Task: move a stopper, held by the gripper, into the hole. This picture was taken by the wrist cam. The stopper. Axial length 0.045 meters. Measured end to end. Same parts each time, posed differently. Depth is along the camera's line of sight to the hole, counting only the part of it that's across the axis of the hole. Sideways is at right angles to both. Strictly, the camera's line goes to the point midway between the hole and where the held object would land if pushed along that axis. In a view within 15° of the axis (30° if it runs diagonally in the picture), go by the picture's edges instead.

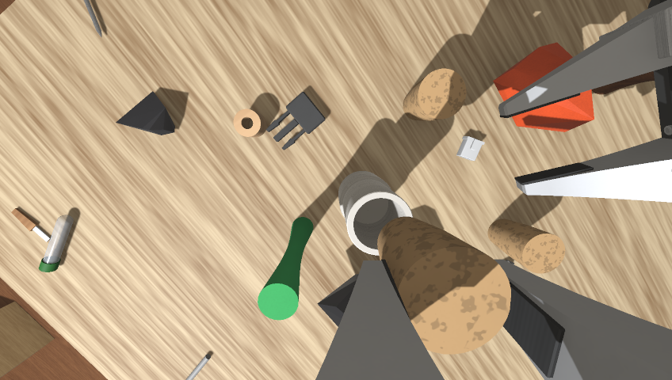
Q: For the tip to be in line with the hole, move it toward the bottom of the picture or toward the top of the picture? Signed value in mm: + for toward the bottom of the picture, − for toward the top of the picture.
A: 0

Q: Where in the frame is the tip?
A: (404, 243)

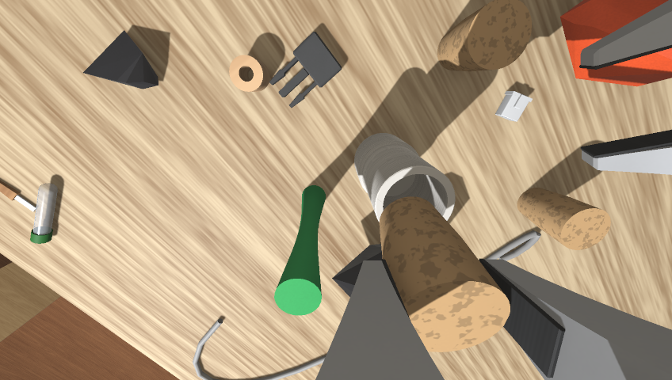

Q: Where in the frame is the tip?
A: (407, 220)

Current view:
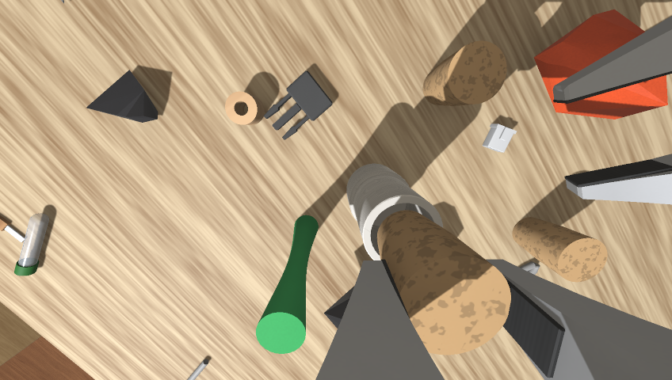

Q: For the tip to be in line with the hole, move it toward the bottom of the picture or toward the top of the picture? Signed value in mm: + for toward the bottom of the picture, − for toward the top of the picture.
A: 0

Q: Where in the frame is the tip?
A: (404, 236)

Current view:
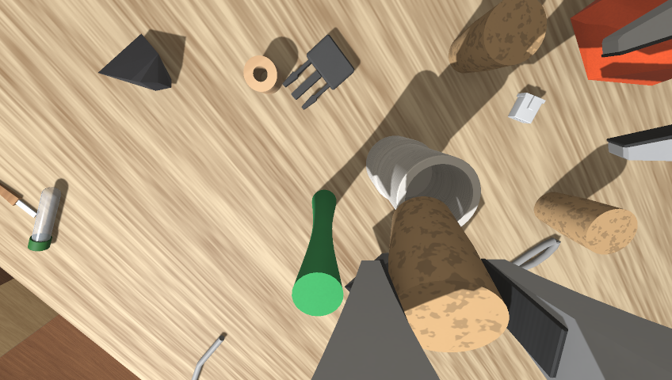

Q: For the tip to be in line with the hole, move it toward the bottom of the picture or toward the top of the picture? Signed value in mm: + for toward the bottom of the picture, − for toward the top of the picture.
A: -9

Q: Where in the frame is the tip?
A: (421, 220)

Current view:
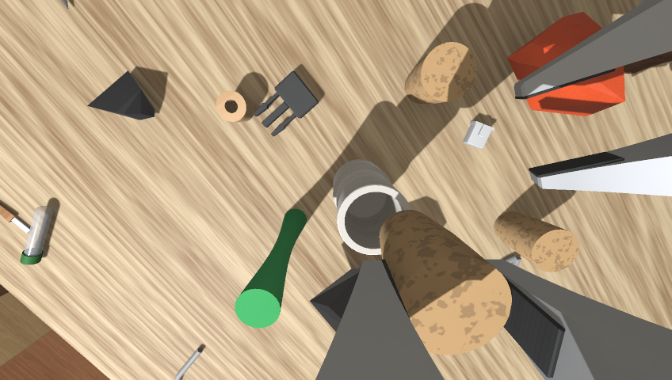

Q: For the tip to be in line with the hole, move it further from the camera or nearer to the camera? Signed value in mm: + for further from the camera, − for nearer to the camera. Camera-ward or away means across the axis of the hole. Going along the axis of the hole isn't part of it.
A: -8

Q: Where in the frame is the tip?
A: (406, 235)

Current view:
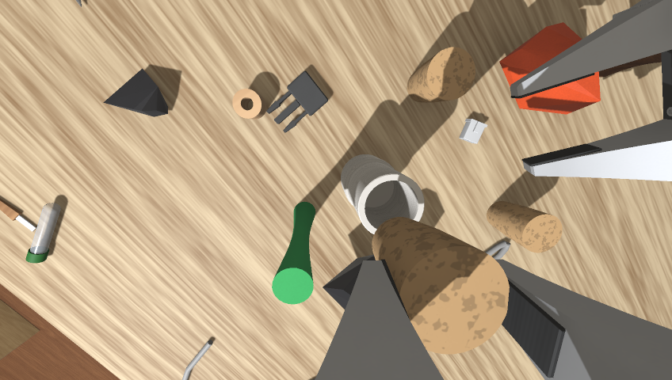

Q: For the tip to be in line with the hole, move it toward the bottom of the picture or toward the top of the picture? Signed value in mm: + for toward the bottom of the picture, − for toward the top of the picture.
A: -8

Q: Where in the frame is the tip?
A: (399, 243)

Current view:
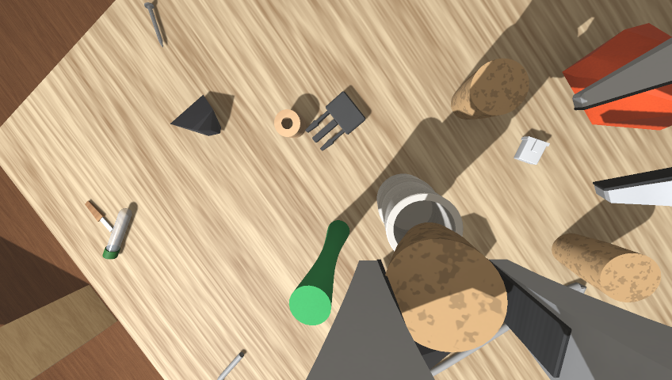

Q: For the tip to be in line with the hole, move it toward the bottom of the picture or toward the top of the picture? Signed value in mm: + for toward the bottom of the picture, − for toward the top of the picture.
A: -5

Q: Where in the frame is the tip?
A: (430, 249)

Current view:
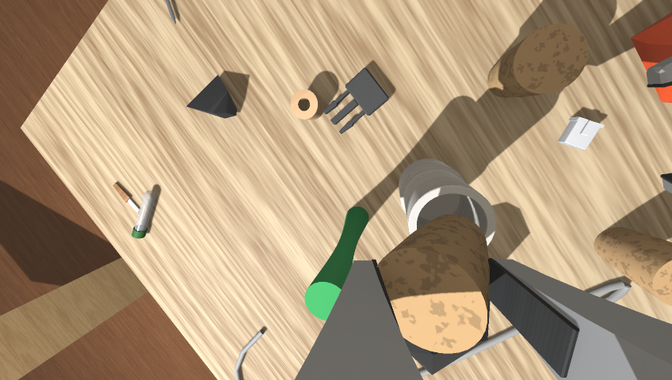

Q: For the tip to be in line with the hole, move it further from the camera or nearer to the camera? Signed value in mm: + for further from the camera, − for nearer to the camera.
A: -4

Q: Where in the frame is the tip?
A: (453, 242)
